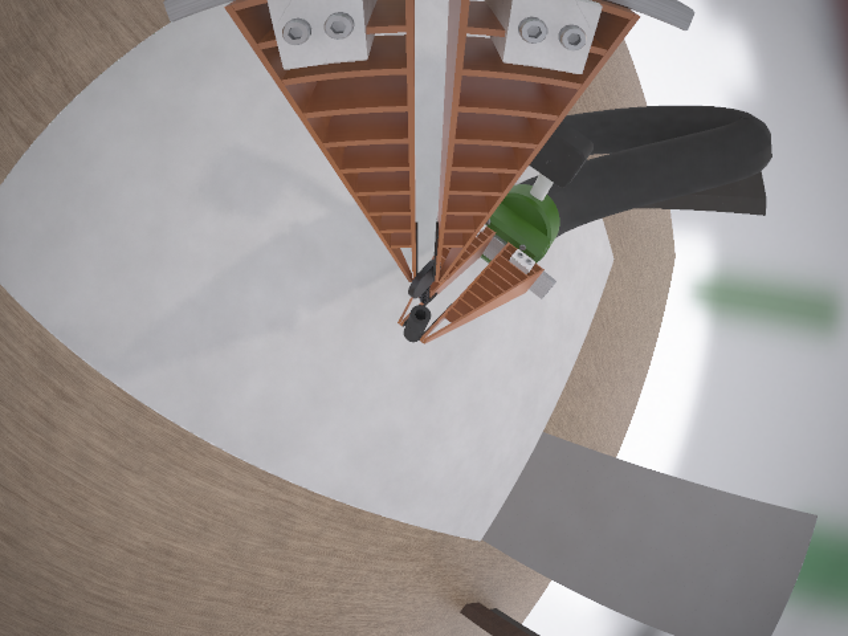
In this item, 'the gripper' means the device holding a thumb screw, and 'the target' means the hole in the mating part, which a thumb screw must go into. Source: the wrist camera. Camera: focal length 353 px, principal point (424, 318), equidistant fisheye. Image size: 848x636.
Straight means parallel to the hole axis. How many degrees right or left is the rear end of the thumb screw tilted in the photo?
9° left.

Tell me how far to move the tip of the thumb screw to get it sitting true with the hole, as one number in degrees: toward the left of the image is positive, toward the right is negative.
9°

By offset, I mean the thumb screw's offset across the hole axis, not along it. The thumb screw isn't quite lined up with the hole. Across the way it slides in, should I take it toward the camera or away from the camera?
toward

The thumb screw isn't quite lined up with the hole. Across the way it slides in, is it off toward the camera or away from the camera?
away

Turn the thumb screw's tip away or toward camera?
toward
